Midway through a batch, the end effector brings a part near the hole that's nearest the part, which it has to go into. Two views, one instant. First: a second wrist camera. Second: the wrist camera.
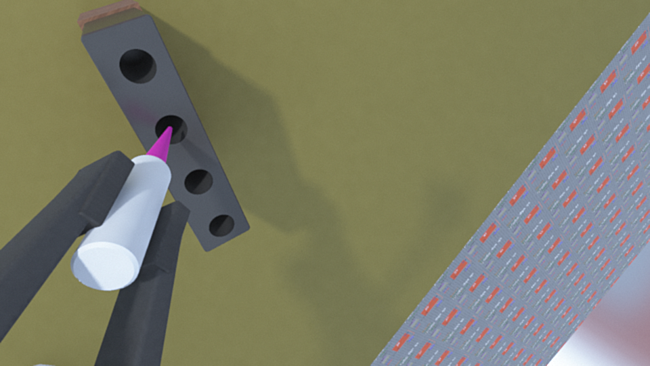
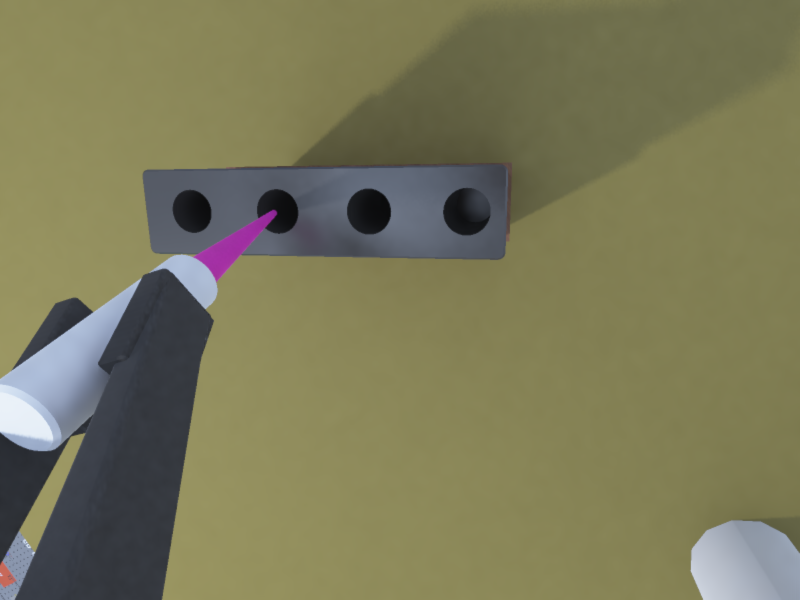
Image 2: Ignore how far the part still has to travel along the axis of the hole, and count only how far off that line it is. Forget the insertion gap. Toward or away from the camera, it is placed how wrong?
Too far away from the camera

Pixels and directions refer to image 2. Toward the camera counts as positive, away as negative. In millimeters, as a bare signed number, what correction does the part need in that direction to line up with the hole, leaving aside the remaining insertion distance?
1

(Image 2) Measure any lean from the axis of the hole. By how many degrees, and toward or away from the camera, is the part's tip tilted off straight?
7 degrees, toward the camera.

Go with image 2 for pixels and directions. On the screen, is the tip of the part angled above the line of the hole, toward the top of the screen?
Yes

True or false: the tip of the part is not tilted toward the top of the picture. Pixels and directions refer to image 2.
False

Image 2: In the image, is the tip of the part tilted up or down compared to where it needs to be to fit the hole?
up
